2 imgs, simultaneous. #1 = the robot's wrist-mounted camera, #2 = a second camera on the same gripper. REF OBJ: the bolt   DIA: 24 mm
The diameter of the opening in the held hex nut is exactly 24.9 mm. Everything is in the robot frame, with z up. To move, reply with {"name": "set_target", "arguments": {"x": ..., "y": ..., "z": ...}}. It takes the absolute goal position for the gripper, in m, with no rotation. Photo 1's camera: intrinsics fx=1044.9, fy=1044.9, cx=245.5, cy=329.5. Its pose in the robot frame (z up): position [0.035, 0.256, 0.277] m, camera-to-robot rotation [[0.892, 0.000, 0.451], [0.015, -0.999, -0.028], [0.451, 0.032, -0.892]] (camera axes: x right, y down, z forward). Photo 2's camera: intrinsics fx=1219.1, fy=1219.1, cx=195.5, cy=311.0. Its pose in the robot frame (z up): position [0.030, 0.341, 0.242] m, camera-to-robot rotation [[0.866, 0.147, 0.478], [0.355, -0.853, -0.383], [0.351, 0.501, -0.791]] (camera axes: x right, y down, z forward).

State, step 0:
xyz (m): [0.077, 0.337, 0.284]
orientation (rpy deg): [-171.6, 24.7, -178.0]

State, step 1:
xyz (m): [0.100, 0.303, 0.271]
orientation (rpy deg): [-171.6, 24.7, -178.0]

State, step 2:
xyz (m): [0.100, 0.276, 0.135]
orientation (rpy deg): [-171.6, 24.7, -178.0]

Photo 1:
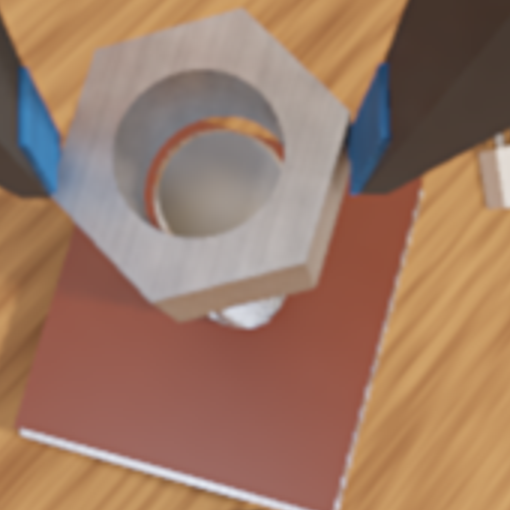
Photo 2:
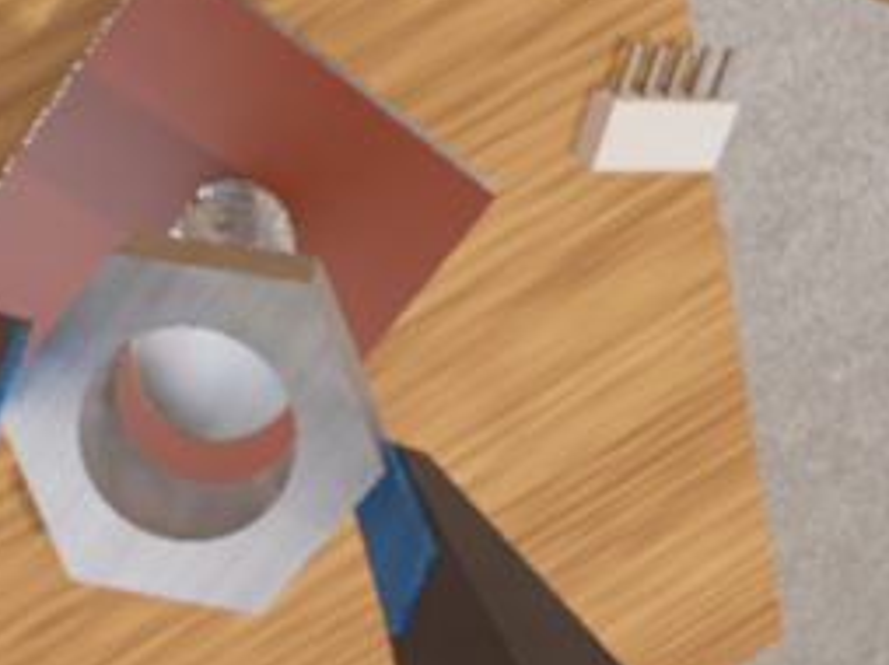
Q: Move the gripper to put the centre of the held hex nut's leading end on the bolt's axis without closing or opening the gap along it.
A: {"name": "set_target", "arguments": {"x": 0.100, "y": 0.277, "z": 0.135}}
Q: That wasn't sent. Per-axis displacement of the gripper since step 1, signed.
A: [0.000, -0.027, -0.136]
